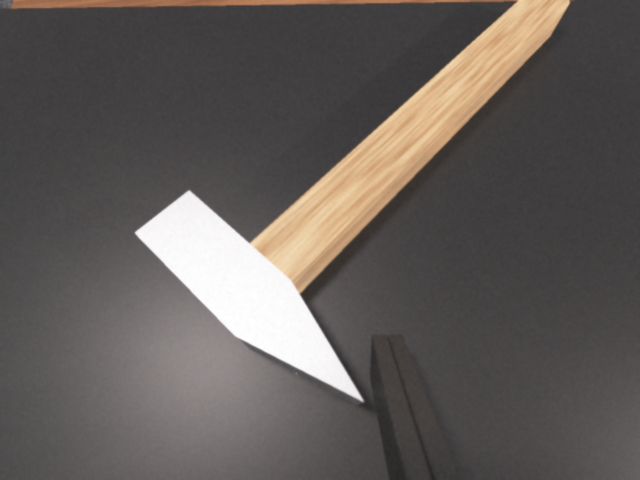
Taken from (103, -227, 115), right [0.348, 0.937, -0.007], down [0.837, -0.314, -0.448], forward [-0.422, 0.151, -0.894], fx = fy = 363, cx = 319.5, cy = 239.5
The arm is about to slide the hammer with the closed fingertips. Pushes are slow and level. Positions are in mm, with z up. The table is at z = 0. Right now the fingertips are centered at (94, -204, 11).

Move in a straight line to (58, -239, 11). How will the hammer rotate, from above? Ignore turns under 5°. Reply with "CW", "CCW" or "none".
CW

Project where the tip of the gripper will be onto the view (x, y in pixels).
(233, 280)

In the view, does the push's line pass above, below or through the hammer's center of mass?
Below it

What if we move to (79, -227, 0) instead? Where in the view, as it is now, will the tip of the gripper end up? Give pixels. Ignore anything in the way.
(293, 342)

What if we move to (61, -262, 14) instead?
(153, 315)
